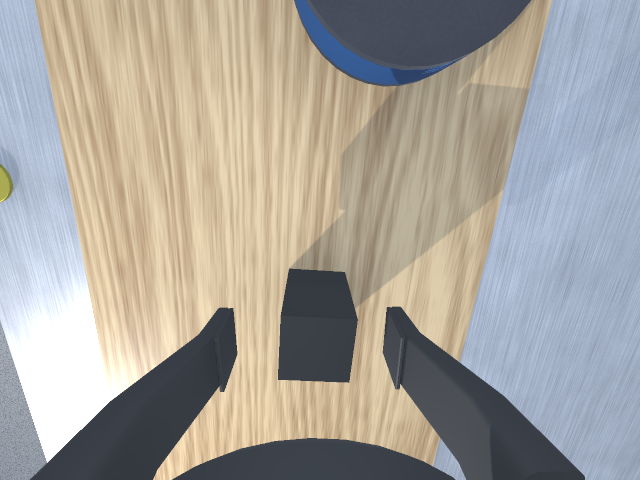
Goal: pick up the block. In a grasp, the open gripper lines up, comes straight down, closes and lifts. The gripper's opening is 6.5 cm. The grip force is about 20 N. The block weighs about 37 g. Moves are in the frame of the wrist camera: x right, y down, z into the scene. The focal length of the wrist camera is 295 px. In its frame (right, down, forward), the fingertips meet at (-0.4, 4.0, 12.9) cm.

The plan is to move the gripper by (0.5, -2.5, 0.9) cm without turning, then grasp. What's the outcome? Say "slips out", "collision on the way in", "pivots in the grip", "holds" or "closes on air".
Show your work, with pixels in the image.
Open fingertips: (252, 271) and (391, 271)
Their height above the table: 1.7 cm
Way in: clear.
The fingers overlap it by 2.8 cm from their tips.
Width at the pads: 2.9 cm
Once gripped, the pads press on it head-on.
Weight: about 37 g
Center of mass: (315, 319), 1.4 cm horizontally from the middle of where it's gripped
The pads can hold that.
Answer: holds
